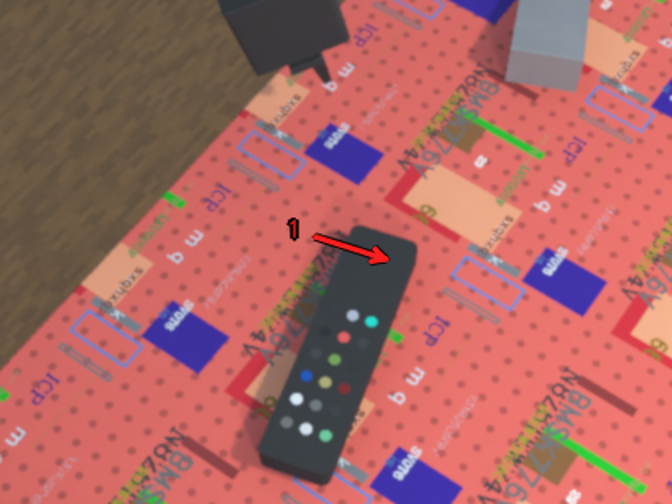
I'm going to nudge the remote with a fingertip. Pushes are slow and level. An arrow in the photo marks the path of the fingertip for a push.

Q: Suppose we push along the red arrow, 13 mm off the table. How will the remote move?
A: It slides, and turns clockwise by about 15° (seen from above).
